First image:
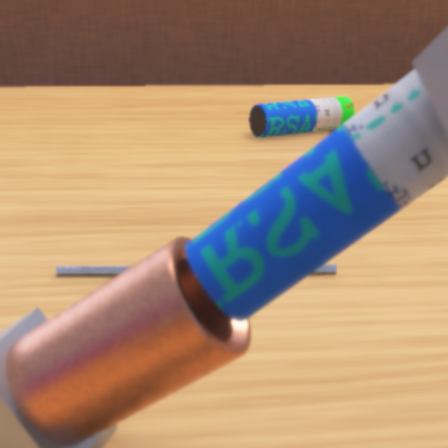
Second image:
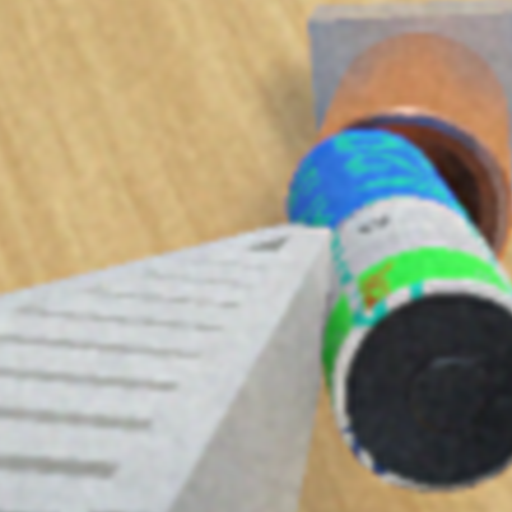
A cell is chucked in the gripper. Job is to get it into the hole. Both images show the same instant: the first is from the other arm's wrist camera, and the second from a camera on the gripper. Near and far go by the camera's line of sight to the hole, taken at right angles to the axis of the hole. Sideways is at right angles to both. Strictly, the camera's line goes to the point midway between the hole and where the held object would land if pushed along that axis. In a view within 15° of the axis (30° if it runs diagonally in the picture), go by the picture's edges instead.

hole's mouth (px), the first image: (213, 295)
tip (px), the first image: (213, 284)
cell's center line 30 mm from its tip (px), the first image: (385, 157)
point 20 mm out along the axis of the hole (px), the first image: (324, 230)
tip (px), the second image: (363, 203)
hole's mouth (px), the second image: (405, 213)
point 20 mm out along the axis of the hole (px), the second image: (393, 290)
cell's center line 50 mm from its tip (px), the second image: (447, 389)
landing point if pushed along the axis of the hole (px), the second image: (365, 195)
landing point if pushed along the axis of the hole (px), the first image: (199, 292)

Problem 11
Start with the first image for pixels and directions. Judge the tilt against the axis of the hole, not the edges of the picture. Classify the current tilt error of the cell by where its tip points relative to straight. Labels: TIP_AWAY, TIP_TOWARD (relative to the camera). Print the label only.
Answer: TIP_TOWARD

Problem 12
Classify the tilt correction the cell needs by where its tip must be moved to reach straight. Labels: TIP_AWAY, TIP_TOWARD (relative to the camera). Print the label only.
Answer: TIP_AWAY

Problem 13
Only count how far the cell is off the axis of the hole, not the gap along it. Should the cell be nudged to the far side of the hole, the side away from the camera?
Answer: Yes

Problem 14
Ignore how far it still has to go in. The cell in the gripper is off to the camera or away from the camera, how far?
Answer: To the camera, 3.9 mm.

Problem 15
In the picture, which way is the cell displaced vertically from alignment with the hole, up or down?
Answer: Up

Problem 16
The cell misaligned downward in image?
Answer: No

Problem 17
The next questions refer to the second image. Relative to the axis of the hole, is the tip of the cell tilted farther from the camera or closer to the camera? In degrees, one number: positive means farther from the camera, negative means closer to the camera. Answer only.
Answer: 6.4

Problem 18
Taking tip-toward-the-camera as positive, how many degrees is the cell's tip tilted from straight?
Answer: -6.4 degrees

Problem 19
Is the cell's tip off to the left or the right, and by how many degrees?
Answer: The left, 9.2°

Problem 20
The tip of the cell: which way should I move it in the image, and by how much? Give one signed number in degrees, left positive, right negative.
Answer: -9.2°
